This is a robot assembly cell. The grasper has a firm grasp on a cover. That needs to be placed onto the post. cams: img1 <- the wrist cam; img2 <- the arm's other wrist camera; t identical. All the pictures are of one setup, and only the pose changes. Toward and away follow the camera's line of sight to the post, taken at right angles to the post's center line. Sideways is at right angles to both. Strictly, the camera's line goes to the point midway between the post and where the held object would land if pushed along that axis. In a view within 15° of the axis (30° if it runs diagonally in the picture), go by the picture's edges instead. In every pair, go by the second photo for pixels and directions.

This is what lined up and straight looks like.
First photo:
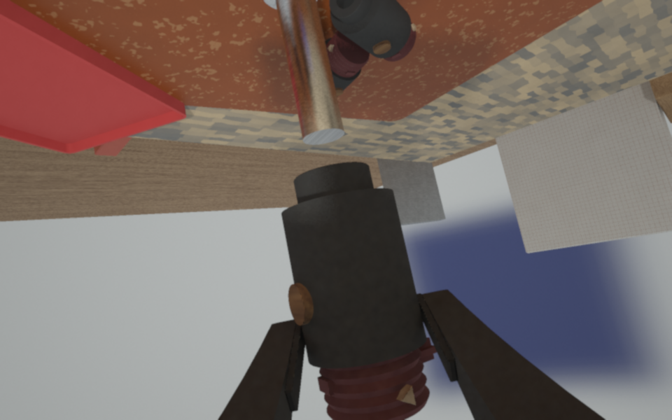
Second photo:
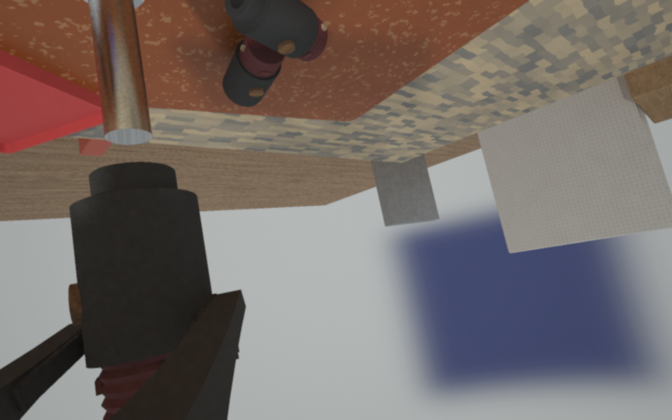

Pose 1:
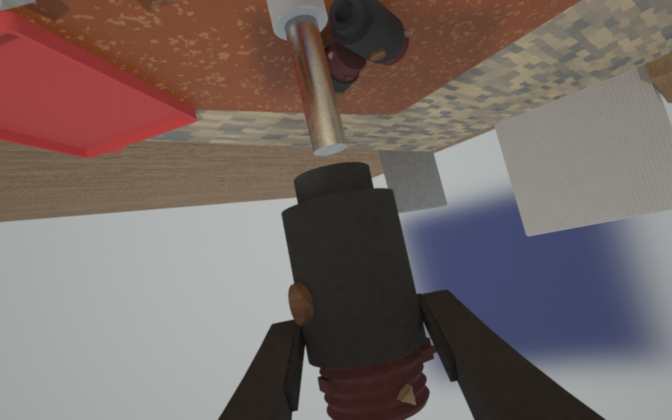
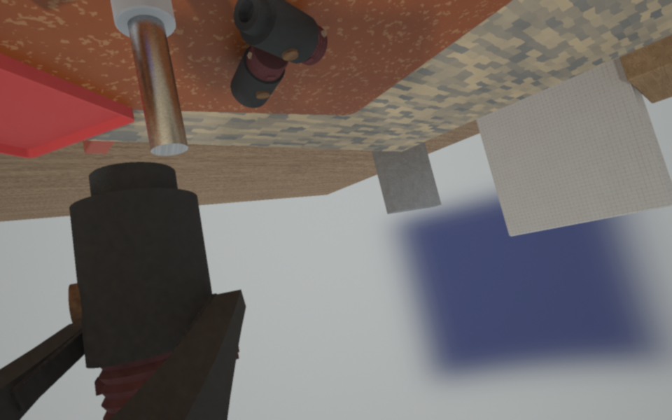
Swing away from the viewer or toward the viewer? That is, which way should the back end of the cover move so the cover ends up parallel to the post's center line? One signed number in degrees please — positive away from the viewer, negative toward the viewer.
1
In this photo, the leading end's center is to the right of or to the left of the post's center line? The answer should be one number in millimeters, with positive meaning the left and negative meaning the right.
11
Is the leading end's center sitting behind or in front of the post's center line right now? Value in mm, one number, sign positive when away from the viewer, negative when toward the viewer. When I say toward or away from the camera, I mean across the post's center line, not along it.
-20
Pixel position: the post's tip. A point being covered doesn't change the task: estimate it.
[170, 149]
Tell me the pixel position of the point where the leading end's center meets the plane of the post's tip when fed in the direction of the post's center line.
[126, 130]
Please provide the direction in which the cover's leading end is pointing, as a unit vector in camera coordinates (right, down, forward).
[-0.20, -0.97, 0.14]

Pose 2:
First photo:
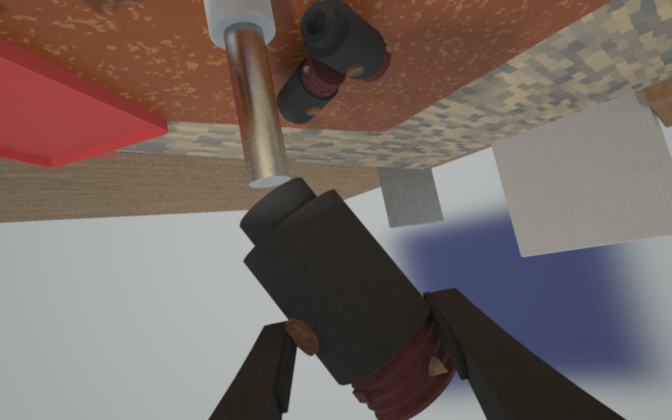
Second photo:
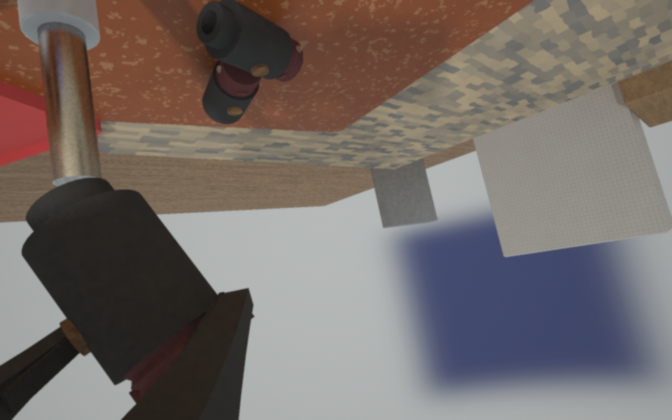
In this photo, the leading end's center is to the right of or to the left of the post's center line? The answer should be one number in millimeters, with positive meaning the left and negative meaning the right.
2
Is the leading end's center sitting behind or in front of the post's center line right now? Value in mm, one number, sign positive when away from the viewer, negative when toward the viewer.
-3
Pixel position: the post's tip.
[78, 182]
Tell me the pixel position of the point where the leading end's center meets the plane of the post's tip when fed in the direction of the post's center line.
[68, 179]
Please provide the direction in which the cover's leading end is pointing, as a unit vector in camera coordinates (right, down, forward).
[-0.63, -0.77, 0.09]
